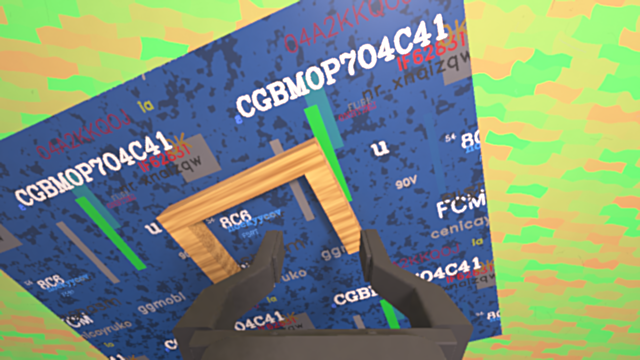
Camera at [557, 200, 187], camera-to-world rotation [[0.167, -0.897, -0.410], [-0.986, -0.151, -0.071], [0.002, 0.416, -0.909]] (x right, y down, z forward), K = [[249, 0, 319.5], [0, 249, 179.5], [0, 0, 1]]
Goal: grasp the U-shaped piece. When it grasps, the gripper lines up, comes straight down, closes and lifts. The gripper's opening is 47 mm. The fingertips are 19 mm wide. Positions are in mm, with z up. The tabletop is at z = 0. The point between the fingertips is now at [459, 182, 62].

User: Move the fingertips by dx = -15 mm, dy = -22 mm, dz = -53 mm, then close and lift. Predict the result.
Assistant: It's held firmly, and lifts cleanly.
